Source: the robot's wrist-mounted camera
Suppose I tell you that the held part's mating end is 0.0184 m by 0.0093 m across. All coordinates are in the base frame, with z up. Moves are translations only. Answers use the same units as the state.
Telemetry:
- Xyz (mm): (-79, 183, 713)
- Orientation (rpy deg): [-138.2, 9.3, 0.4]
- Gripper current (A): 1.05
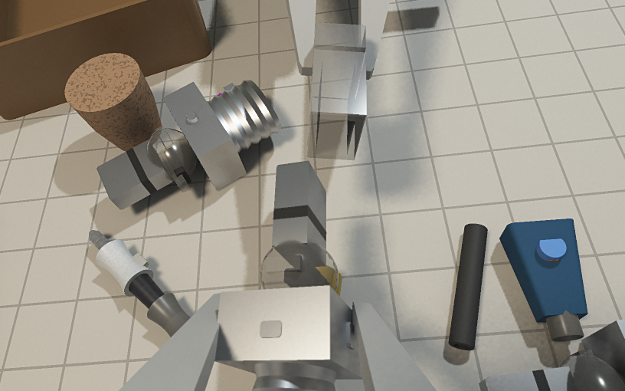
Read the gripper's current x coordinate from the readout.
-79 mm
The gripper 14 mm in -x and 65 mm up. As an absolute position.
(-93, 183, 778)
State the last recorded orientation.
[-138.2, 9.3, 0.4]
